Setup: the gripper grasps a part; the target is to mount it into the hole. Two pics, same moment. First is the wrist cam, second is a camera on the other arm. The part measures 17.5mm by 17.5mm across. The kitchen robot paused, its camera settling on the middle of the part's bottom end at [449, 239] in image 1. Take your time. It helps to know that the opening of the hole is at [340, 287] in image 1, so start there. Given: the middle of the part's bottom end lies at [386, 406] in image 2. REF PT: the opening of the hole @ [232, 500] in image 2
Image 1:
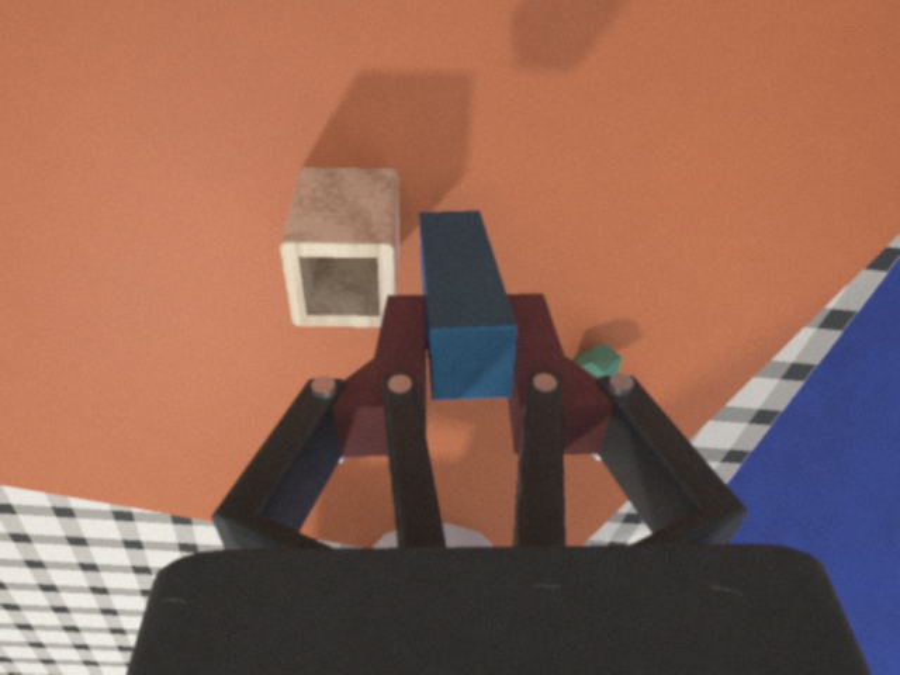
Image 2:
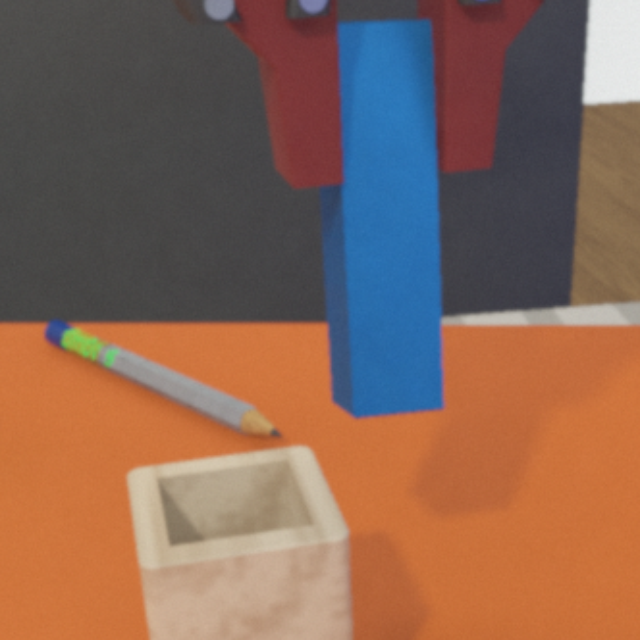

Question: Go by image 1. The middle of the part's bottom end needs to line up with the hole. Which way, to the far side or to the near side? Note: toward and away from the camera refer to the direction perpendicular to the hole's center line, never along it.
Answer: far side

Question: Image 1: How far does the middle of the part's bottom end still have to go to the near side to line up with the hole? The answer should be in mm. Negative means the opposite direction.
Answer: -24

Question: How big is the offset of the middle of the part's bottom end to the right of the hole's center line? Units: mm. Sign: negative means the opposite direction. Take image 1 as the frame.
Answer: 32

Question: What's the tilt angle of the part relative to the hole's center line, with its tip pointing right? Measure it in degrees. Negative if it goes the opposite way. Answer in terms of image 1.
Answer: -1

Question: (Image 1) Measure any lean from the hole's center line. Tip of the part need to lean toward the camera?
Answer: Yes

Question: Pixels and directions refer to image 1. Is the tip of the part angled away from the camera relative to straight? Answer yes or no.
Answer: yes

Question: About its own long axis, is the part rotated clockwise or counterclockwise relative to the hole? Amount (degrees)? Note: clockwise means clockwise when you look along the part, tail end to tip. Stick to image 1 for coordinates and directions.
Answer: 2° counterclockwise
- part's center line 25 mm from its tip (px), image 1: [456, 275]
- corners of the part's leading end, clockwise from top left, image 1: [418, 211], [479, 209], [478, 265], [420, 267]
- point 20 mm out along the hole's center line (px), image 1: [334, 330]
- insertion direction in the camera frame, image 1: [-0.01, -0.71, 0.71]
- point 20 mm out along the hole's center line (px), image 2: [222, 396]
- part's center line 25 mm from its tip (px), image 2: [380, 276]
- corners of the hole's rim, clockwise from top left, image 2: [156, 477], [287, 459], [314, 525], [169, 546]
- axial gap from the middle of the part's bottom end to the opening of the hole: 3 mm
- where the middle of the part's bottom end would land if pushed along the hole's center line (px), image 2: [386, 422]
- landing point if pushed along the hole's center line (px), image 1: [449, 232]

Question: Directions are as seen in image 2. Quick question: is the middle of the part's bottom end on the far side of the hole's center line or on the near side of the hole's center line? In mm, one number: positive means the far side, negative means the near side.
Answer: 27
